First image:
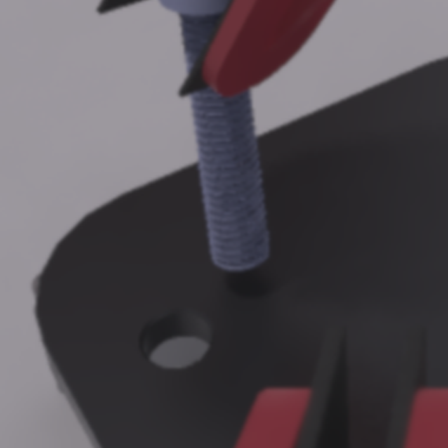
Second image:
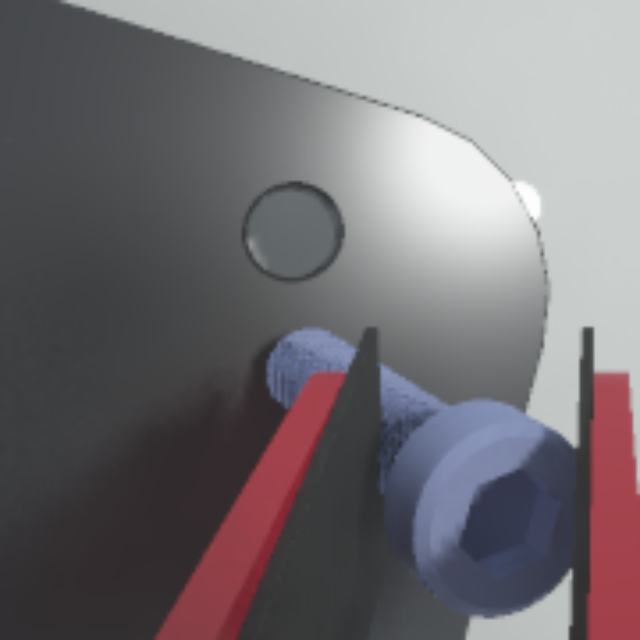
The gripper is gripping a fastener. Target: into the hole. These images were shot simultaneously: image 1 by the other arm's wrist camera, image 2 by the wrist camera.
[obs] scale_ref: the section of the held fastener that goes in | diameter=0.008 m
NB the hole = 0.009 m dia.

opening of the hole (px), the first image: (176, 337)
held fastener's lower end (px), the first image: (240, 254)
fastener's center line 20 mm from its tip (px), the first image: (225, 129)
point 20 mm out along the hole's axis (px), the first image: (158, 238)
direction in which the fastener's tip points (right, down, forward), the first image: [0.03, 0.89, 0.45]
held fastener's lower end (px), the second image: (306, 368)
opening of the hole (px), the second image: (293, 231)
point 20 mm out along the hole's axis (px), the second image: (311, 221)
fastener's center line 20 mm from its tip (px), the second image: (374, 419)
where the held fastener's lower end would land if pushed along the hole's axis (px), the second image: (303, 365)
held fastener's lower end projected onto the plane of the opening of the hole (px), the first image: (243, 275)
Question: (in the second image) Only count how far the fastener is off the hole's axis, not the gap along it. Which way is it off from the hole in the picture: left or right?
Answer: Right
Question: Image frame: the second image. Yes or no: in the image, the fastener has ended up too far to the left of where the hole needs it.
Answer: No
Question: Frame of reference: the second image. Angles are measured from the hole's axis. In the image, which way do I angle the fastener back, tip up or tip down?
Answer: Tip down
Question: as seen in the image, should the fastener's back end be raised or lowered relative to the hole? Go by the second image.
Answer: it should be raised.
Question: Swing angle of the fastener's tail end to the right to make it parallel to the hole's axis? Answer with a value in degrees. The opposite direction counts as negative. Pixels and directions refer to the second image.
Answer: -11
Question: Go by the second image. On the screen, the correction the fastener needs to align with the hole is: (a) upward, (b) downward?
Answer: (a) upward
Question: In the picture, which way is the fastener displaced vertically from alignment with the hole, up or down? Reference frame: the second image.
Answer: Down
